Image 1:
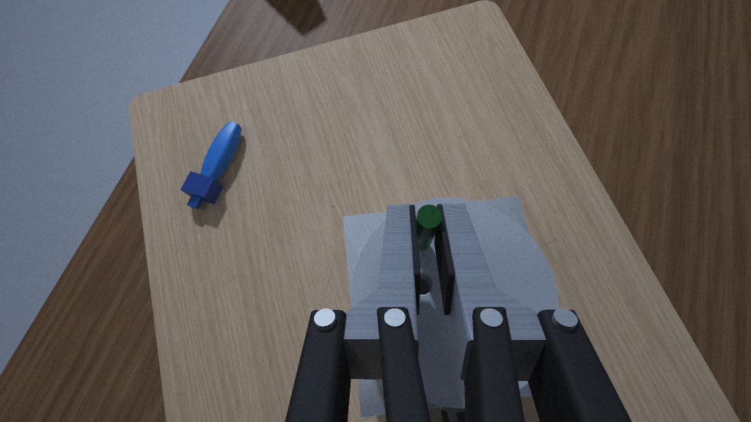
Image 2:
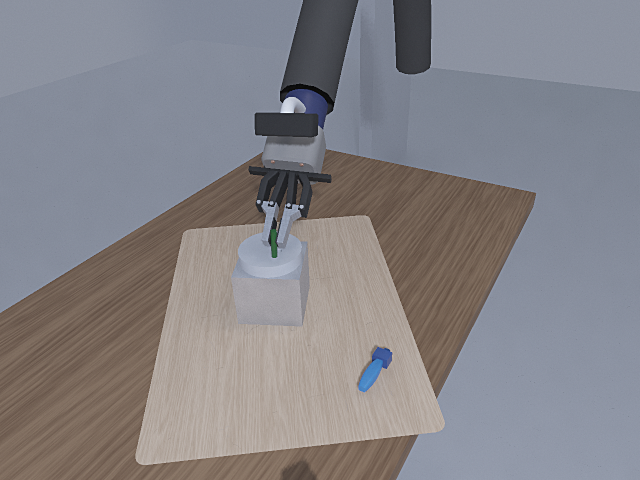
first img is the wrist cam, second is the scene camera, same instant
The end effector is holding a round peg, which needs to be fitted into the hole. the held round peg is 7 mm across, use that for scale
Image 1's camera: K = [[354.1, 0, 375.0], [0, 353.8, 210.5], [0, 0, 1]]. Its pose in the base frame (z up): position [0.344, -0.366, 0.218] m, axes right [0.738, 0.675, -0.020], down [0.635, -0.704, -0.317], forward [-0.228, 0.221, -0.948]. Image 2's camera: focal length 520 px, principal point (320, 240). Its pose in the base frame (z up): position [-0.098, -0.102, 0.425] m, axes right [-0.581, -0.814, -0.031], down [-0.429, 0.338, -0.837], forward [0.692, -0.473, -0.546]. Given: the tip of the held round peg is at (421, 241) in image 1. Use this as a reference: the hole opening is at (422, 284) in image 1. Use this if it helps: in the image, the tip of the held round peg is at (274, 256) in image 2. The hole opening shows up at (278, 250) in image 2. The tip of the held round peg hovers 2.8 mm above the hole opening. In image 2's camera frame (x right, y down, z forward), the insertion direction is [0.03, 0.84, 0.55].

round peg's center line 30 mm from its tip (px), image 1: (428, 220)
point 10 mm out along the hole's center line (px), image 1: (425, 280)
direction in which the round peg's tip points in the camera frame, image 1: [0.06, 0.30, 0.95]
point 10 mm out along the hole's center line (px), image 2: (277, 243)
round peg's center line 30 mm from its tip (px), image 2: (273, 233)
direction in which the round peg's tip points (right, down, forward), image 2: [-0.01, 0.84, 0.53]
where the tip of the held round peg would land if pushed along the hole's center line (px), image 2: (274, 258)
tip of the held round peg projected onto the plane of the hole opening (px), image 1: (420, 243)

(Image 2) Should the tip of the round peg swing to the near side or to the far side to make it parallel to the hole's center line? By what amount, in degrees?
0 deg

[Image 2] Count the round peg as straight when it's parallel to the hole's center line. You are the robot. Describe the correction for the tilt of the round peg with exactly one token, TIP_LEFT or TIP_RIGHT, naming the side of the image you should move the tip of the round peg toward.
TIP_RIGHT

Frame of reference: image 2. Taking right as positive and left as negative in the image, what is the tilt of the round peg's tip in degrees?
-3°

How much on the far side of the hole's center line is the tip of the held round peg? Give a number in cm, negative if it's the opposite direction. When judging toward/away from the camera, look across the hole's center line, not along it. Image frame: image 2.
-1.45

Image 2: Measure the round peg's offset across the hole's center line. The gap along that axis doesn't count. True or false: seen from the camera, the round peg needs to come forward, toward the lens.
False
